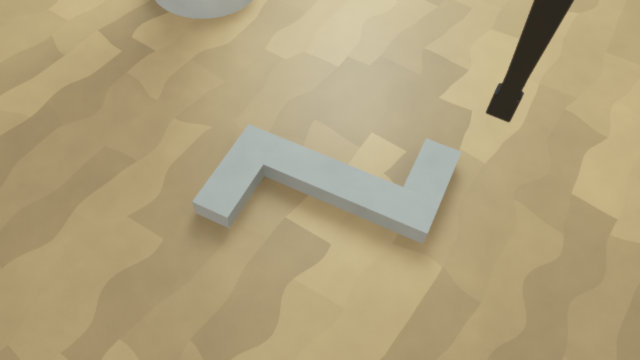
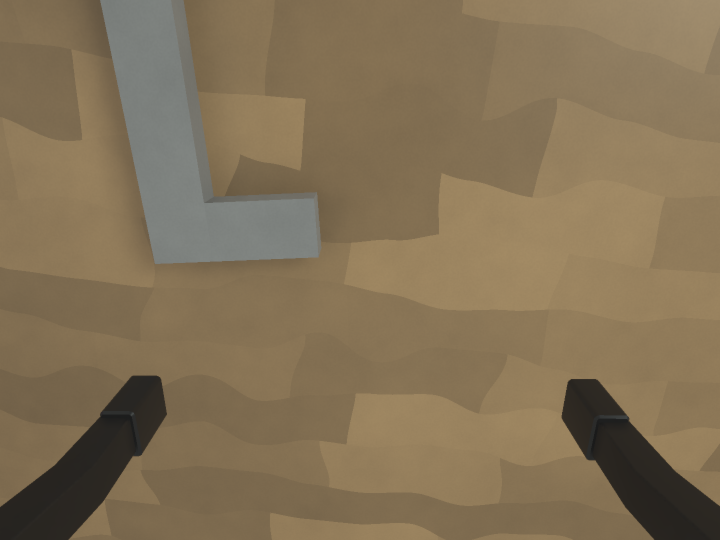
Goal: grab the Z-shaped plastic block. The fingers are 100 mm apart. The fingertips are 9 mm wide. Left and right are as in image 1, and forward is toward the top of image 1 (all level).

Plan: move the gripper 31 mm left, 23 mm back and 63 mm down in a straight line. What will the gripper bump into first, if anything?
Nothing
